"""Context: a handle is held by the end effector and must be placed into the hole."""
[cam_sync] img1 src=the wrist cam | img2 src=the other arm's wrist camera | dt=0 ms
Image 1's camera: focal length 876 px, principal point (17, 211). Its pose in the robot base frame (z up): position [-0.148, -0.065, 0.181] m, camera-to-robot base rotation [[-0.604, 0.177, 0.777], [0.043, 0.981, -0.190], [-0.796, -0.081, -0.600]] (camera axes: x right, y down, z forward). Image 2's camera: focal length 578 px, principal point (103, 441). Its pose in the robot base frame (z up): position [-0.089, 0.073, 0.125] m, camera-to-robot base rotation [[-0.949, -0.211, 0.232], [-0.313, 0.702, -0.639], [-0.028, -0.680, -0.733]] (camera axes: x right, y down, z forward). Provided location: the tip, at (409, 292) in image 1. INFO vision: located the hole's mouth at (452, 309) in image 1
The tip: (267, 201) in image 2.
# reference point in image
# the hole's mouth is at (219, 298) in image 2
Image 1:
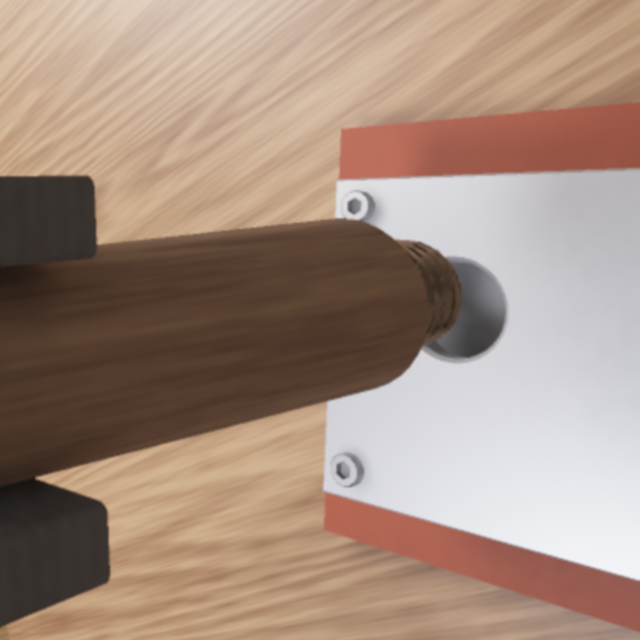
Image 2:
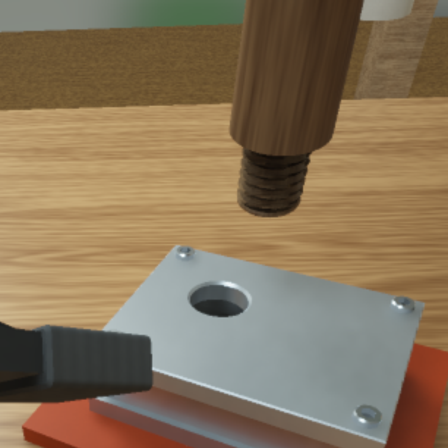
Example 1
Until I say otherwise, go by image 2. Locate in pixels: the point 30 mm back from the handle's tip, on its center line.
(291, 68)

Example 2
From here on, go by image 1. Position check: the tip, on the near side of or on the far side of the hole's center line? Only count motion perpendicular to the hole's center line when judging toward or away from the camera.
Near side

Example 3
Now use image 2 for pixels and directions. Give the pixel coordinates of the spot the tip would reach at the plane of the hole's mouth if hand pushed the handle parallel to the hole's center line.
(249, 300)

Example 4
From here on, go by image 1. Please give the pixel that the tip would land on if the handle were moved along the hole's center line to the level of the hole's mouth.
(502, 296)

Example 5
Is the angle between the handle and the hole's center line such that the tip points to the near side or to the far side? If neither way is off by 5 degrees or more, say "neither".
neither

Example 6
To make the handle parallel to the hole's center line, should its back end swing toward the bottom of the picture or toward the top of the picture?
Up

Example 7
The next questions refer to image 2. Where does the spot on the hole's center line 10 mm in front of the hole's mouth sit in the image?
(223, 267)

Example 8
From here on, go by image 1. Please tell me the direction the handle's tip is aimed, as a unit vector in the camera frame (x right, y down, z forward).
[0.78, -0.04, 0.62]

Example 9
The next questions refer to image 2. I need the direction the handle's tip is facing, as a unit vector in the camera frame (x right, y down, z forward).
[0.06, 0.59, 0.80]

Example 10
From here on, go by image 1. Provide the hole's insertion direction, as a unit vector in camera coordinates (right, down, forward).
[0.80, 0.08, 0.60]

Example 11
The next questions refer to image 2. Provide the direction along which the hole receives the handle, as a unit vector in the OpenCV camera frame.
[0.03, 0.68, 0.73]

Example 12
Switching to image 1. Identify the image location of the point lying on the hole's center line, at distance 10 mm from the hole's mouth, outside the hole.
(422, 308)

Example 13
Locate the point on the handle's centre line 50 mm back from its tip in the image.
(180, 334)
